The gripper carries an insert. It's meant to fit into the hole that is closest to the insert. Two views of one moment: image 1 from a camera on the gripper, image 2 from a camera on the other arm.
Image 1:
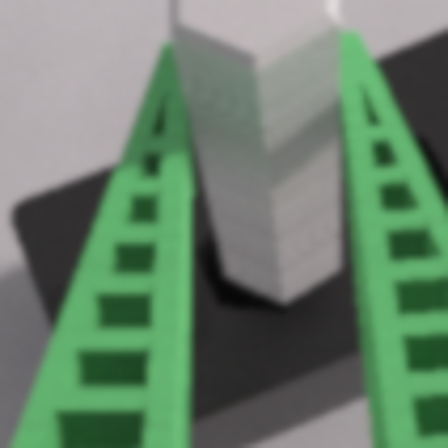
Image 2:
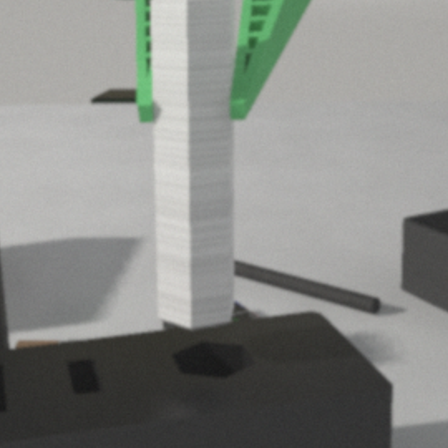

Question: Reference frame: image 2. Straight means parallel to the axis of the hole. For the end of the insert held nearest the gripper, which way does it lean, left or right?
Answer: right
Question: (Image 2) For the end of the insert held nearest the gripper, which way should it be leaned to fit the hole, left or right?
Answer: left
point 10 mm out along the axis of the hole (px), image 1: (256, 238)
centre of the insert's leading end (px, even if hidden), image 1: (281, 245)
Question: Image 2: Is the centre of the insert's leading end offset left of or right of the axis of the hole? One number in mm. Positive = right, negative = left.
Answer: -3.8
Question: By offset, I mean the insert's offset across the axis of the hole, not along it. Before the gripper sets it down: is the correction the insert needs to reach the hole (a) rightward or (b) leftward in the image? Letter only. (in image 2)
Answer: a
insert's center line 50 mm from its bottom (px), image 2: (194, 129)
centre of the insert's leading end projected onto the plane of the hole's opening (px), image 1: (282, 267)
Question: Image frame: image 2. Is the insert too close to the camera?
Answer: No.
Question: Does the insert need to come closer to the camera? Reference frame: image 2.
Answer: Yes.
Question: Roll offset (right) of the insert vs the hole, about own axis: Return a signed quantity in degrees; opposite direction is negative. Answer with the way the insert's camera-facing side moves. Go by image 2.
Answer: -22
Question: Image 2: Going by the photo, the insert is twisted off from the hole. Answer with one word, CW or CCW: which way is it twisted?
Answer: CW
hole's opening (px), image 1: (258, 258)
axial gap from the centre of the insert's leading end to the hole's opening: 11.4 mm
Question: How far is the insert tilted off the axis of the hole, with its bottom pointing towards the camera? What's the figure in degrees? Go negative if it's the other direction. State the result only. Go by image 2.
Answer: -1
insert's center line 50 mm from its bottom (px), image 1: (266, 114)
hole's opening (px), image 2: (212, 359)
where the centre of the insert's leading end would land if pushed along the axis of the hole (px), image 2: (198, 355)
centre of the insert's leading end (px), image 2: (196, 315)
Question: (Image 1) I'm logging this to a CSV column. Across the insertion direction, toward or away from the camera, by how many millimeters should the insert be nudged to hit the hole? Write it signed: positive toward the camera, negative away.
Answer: -2.1
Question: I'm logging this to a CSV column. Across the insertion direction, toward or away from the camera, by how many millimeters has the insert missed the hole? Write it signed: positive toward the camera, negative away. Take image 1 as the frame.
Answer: 2.1
